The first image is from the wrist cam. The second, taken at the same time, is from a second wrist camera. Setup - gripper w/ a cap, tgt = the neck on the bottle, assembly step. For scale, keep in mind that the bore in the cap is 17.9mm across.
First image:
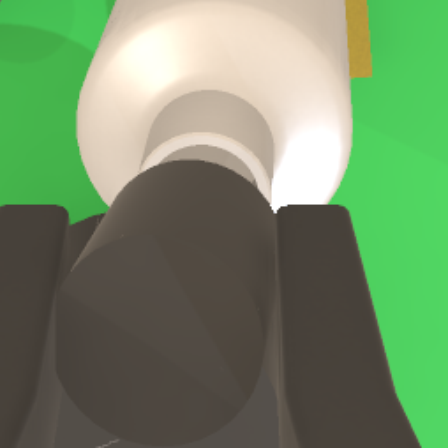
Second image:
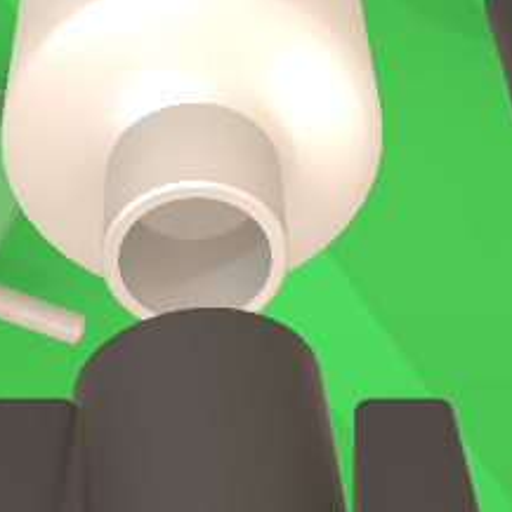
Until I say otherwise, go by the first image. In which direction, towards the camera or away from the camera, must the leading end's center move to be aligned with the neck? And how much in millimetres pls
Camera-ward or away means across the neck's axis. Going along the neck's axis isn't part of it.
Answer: away, 1.6 mm

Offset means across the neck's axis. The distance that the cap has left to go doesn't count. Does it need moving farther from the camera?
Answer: Yes.

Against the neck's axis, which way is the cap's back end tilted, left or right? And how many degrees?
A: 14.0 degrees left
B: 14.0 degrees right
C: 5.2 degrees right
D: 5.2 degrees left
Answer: D

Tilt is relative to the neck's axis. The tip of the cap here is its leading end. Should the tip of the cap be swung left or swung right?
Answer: It should be swung left.

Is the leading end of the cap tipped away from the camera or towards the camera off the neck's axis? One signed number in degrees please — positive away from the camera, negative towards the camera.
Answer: 7.6

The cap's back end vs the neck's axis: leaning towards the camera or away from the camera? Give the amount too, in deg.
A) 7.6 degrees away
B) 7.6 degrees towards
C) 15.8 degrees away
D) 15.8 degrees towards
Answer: B
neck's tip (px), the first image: (203, 196)
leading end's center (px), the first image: (192, 249)
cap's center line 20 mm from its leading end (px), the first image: (161, 325)
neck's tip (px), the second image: (195, 260)
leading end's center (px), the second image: (197, 393)
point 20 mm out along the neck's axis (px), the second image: (198, 414)
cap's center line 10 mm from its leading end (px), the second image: (208, 492)
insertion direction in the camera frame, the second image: [-0.06, -0.43, 0.90]
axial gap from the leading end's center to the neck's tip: 15.6 mm
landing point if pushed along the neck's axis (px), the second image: (195, 275)
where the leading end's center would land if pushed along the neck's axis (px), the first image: (203, 184)

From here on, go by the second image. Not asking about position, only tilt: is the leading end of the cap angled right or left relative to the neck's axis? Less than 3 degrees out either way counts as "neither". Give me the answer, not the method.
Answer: left

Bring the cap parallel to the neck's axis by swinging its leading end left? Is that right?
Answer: no

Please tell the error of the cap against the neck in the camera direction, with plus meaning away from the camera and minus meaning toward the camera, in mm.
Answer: +1.6 mm

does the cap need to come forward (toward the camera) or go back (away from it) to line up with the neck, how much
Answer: forward, 1.6 mm
